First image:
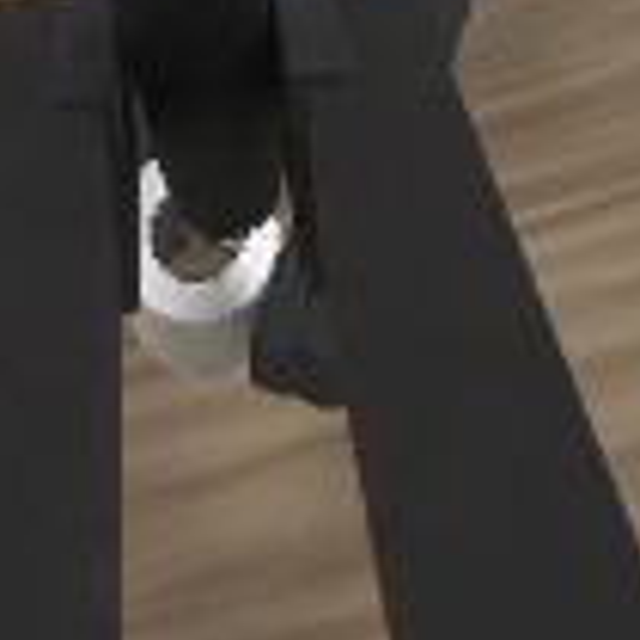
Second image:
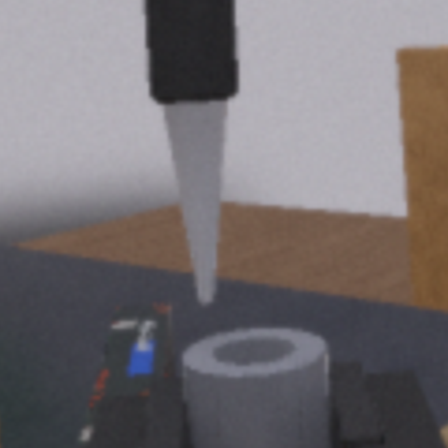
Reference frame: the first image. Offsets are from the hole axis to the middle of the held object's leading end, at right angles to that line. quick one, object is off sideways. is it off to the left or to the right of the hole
to the right
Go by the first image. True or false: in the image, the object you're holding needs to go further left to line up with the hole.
True
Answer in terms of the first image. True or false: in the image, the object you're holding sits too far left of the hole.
False
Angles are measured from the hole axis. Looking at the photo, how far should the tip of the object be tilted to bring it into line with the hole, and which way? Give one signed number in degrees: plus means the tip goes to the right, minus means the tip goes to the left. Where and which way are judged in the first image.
-2°
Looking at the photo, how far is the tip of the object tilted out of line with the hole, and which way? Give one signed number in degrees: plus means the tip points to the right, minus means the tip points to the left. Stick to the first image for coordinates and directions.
2°
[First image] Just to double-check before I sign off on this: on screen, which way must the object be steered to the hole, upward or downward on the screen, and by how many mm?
Upward, 3.3 mm
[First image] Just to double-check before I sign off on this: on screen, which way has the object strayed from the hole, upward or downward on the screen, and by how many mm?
Downward, 3.3 mm
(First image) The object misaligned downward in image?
Yes
